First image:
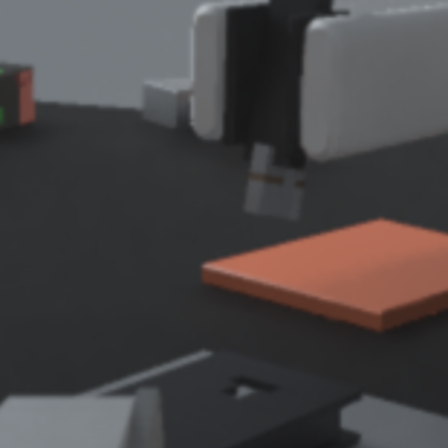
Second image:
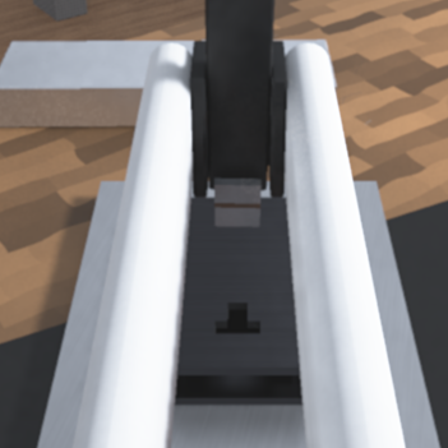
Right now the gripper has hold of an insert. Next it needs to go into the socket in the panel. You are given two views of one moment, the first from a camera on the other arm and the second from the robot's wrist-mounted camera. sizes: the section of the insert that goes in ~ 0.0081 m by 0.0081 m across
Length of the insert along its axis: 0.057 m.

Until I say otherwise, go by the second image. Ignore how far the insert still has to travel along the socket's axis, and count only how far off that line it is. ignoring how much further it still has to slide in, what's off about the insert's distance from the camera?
it's too close

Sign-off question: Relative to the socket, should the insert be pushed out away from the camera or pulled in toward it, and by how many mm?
Out away from the camera, 3.9 mm

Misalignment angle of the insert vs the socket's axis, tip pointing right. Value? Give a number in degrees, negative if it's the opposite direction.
0

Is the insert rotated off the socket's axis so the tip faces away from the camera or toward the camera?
away

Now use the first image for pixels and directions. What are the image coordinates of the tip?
(265, 214)

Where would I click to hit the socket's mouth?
(245, 387)

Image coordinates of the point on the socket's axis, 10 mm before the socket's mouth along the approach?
(247, 332)

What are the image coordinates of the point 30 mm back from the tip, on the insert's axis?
(295, 33)

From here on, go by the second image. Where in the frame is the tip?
(237, 210)

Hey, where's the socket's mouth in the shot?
(237, 317)

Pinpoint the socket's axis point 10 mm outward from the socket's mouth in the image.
(237, 279)

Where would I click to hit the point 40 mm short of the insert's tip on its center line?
(239, 39)

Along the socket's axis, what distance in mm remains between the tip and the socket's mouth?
29.7 mm

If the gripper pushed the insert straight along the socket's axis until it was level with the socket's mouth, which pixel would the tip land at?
(237, 331)

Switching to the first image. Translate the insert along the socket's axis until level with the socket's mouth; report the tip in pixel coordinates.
(258, 382)

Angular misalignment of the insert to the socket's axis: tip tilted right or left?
left

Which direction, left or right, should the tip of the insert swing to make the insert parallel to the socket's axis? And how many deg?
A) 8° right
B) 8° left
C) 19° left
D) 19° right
A
